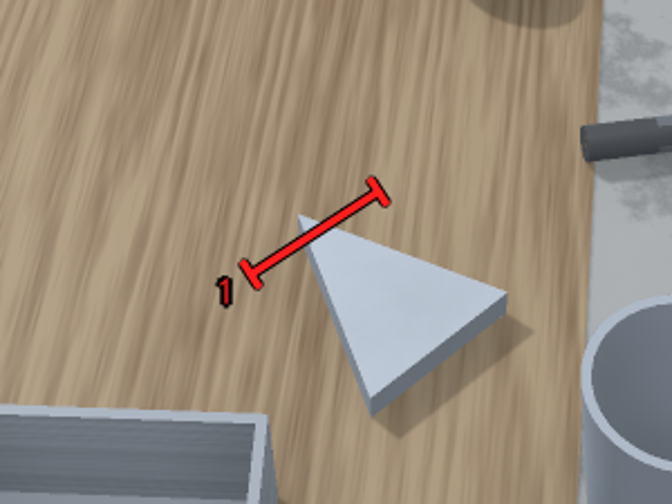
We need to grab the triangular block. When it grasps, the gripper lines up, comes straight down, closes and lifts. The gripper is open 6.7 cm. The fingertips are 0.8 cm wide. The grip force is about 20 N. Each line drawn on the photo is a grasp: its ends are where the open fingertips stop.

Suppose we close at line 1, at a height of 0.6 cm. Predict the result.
It's held firmly, and lifts cleanly.
